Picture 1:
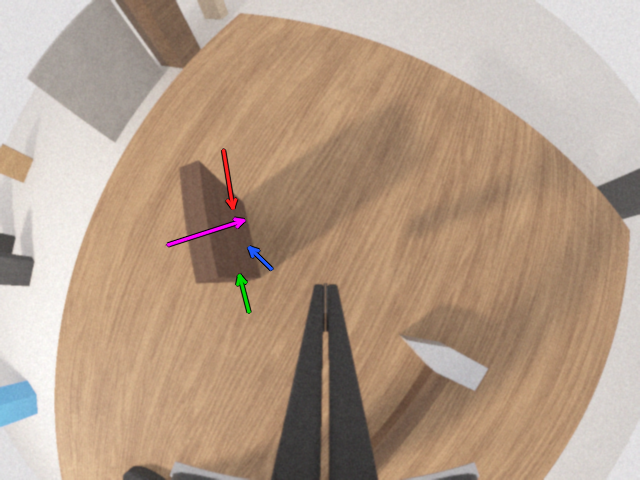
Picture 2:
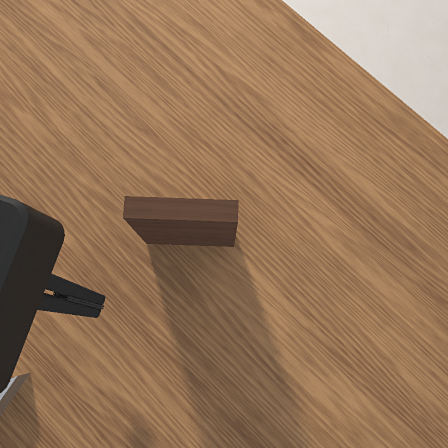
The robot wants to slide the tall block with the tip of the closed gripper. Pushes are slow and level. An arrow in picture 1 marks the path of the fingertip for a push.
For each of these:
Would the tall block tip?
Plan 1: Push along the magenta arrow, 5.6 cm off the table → Yes.
